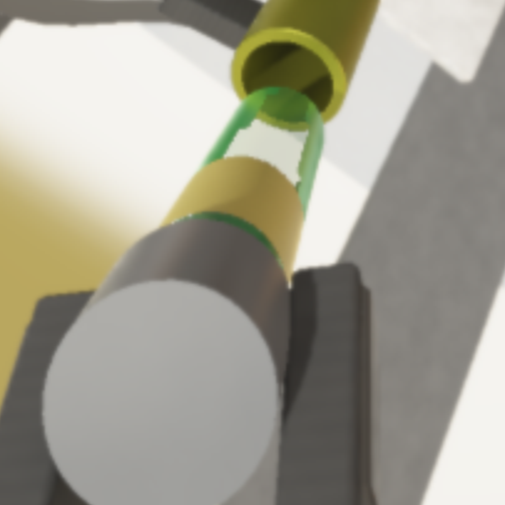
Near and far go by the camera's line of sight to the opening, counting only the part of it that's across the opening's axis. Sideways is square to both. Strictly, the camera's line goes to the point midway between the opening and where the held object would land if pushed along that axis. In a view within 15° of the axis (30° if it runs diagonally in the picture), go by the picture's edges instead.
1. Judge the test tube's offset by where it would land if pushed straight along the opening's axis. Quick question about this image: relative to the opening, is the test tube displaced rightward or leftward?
It's displaced rightward.

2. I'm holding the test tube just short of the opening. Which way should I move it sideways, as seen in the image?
Left.

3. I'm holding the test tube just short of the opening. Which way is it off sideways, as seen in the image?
Right.

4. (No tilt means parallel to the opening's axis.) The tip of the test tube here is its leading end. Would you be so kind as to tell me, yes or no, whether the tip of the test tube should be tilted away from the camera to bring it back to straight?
No

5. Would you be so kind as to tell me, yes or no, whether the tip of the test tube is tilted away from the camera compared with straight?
Yes

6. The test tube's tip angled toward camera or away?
away
